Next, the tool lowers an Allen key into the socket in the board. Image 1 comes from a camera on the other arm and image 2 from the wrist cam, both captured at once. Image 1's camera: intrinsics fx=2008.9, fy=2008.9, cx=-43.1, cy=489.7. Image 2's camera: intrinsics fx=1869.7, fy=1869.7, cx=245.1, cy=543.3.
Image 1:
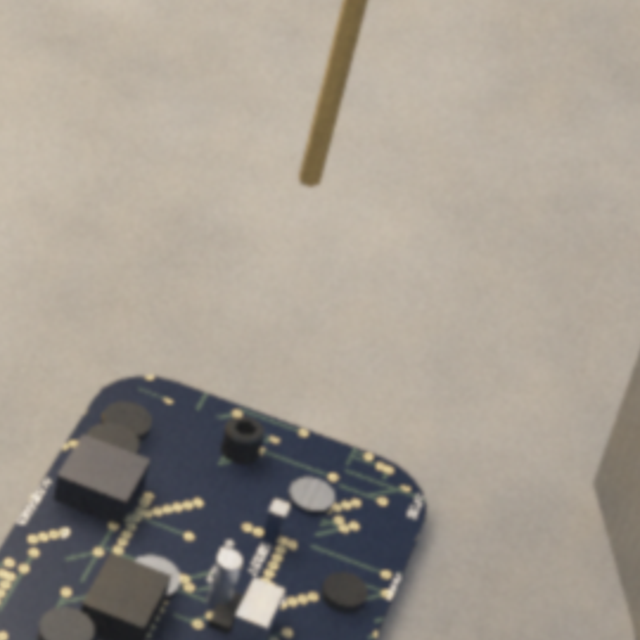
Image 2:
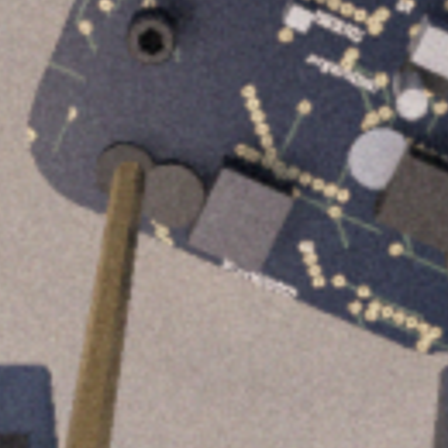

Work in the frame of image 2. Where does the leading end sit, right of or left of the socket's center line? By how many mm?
0.0 mm
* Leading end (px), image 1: (308, 181)
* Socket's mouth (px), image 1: (245, 427)
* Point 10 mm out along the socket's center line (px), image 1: (258, 377)
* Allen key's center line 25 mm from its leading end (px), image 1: (351, 13)
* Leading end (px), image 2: (130, 174)
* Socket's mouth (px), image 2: (151, 41)
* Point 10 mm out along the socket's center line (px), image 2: (147, 67)
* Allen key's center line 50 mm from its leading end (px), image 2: (91, 418)
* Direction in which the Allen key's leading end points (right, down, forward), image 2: [0.00, -0.51, 0.86]
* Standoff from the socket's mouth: 44.4 mm
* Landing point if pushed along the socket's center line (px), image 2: (151, 41)
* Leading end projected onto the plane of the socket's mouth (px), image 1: (245, 427)
